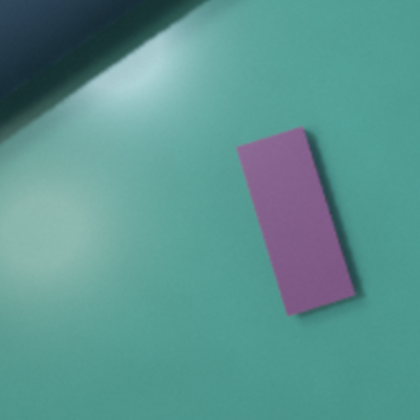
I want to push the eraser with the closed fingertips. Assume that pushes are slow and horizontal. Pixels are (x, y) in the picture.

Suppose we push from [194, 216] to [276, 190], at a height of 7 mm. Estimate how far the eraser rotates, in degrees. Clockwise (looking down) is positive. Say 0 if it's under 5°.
28
